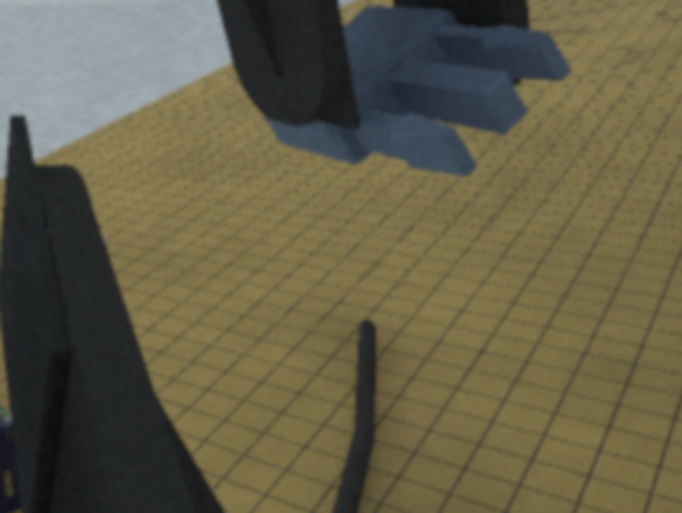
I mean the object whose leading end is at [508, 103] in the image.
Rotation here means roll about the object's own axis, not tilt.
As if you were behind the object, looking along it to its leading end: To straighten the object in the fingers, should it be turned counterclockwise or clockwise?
counterclockwise
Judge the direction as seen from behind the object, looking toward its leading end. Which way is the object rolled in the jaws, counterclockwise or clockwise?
clockwise
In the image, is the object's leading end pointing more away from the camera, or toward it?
toward
